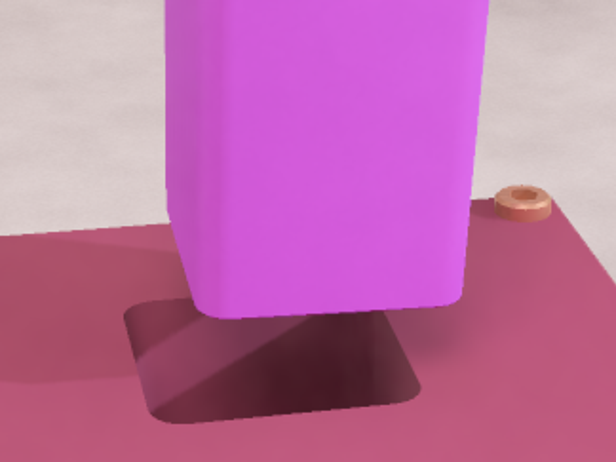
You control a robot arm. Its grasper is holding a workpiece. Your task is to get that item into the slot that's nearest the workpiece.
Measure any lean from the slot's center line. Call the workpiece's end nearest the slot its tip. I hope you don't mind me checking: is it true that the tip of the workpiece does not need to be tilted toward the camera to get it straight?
No
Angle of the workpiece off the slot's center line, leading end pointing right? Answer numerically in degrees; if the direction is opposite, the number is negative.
-2.4
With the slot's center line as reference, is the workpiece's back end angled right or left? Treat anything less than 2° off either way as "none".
right
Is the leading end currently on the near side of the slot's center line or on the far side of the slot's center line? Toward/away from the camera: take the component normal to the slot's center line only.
far side
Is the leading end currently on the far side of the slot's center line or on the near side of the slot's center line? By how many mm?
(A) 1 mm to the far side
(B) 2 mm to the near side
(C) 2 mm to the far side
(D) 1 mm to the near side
C
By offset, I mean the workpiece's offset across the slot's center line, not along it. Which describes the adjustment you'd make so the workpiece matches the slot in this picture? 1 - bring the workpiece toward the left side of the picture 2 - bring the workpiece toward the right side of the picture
1
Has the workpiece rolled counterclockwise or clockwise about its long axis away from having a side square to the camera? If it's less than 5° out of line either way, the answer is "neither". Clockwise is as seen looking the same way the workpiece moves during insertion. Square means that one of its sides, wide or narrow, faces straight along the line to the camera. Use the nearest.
counterclockwise
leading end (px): [309, 250]
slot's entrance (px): [267, 350]
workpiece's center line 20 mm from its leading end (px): [317, 67]
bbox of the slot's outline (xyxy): [119, 282, 428, 427]
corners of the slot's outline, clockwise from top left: [119, 303], [368, 282], [428, 400], [152, 427]
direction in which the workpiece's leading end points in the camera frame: [-0.06, 0.80, 0.60]
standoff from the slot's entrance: 10 mm
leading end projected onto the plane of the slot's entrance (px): [310, 339]
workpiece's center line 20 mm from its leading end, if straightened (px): [308, 62]
